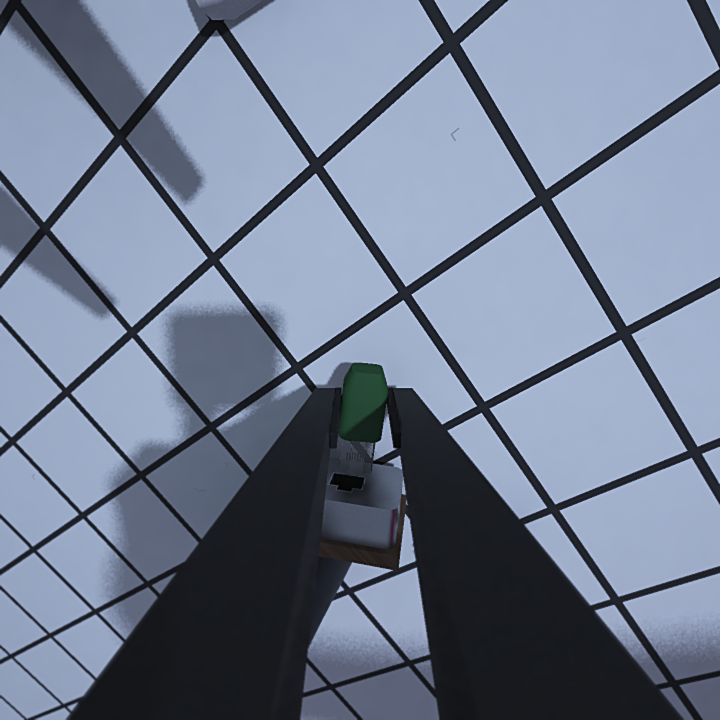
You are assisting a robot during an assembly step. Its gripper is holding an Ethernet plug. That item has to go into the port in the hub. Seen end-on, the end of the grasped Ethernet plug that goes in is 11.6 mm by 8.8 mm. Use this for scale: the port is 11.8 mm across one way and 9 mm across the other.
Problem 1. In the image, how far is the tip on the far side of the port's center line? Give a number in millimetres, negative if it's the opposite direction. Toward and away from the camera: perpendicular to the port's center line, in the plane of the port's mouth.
+2.5
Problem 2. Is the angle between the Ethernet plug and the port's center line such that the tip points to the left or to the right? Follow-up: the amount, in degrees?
Left, 4°
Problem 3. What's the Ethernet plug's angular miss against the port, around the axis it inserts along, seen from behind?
11 degrees counterclockwise
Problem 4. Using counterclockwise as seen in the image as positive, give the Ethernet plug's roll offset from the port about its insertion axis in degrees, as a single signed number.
11
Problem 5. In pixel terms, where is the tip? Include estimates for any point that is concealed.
(355, 467)
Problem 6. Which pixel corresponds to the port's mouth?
(347, 480)
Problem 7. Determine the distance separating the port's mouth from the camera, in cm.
15.1 cm
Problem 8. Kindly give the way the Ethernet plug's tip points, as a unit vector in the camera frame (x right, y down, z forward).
[-0.10, 0.93, 0.35]
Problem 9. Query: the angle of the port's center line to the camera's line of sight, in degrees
53°
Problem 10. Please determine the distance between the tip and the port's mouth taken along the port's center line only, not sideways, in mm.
4.3 mm
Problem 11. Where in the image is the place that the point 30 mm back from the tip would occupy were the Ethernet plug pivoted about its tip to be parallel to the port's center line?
(358, 393)
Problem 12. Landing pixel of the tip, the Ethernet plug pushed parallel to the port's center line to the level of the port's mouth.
(355, 476)
